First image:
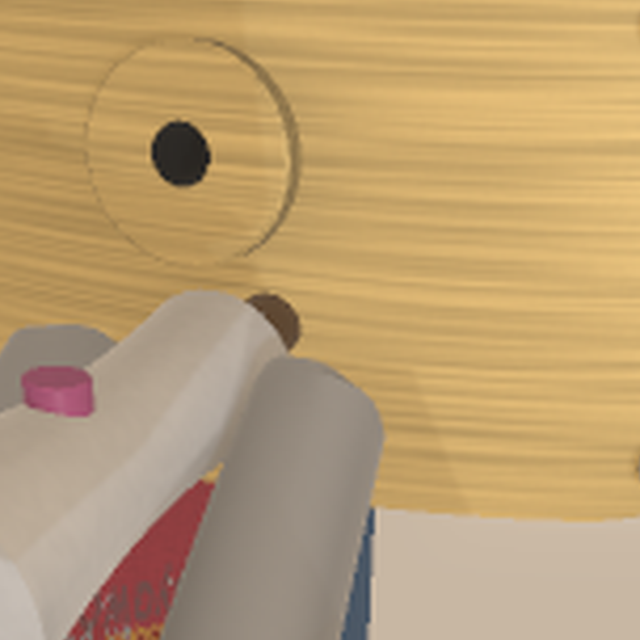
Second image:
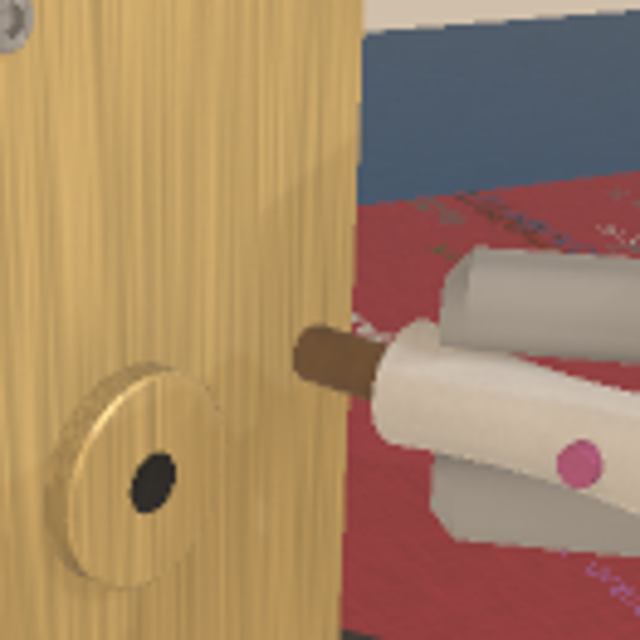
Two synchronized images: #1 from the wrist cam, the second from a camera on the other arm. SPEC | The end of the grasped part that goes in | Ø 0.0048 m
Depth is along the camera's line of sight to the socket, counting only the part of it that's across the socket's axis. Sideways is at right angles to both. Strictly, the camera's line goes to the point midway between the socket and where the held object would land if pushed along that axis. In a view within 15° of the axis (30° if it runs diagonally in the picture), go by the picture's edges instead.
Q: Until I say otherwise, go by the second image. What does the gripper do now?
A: Move the grasped part 14.7 mm down in the image and 3.9 mm toward the camera. Then guide it straight in.
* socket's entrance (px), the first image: (180, 154)
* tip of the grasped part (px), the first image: (270, 324)
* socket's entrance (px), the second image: (153, 483)
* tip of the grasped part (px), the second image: (309, 351)
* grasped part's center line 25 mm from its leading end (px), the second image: (573, 432)
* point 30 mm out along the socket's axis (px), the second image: (449, 604)
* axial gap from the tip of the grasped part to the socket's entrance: 7.5 mm
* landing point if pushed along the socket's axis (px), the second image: (240, 328)
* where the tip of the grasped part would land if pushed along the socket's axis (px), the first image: (303, 299)
